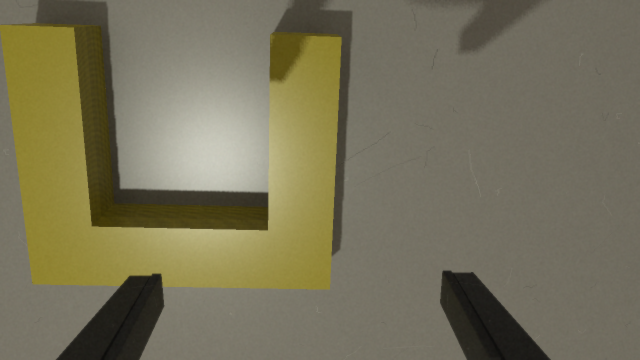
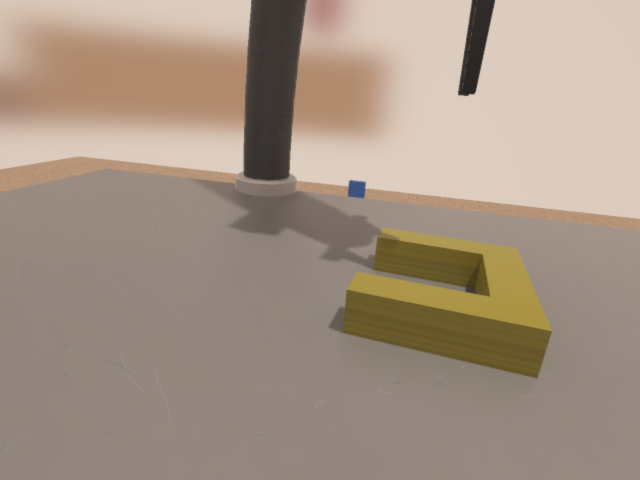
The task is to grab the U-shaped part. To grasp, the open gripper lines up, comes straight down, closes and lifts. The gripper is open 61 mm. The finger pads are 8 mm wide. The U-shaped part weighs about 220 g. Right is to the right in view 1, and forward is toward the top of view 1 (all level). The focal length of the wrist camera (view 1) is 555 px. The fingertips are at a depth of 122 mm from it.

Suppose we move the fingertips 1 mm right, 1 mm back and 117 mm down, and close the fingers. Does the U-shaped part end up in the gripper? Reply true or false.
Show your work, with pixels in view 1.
Open fingertips: (231, 157) and (376, 157)
Their height above the table: 26 mm
Way in: clear.
The fingers overlap it by 4 mm from their tips.
Width at the pads: 27 mm
Once gripped, the pads press on it head-on.
Weight: about 220 g
Center of mass: (186, 181), 54 mm horizontally from the middle of where it's gripped
The pads can hold that.
Answer: true
